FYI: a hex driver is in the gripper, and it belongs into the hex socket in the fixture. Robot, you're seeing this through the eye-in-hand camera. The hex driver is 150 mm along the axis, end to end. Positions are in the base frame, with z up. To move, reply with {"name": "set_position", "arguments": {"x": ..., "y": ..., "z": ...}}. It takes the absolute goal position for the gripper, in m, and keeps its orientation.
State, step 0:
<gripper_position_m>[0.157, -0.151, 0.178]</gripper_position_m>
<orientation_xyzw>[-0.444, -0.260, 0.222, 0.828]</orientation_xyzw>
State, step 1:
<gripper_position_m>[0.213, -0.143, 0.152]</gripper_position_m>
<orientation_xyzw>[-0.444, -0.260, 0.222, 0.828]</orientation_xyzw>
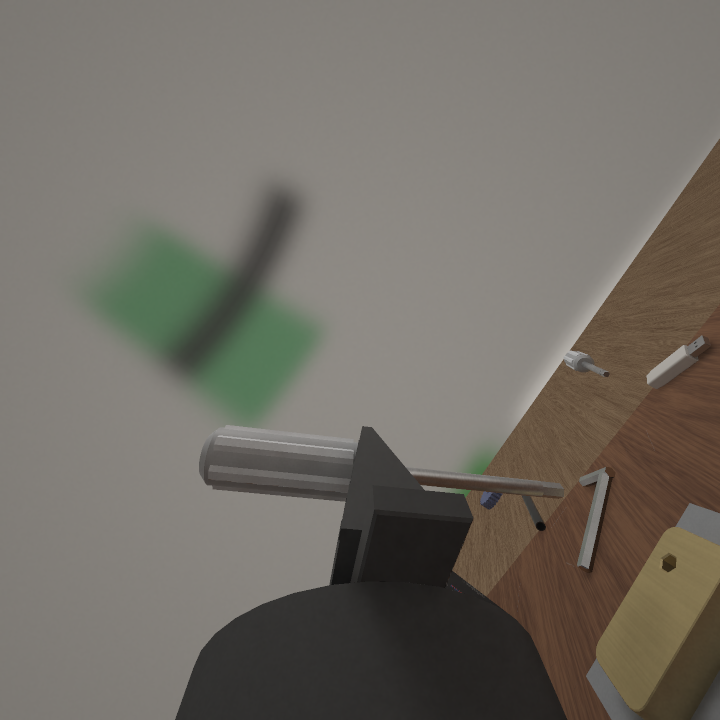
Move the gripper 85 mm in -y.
{"name": "set_position", "arguments": {"x": 0.213, "y": -0.228, "z": 0.152}}
